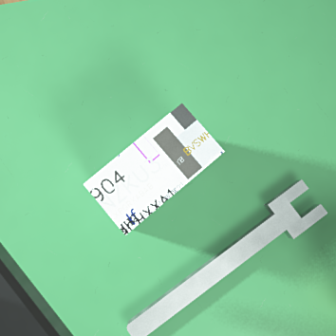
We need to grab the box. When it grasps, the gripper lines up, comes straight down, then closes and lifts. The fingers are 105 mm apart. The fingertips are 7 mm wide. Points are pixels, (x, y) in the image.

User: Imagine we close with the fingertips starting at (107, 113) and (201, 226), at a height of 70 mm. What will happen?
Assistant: It's held firmly, and lifts cleanly.
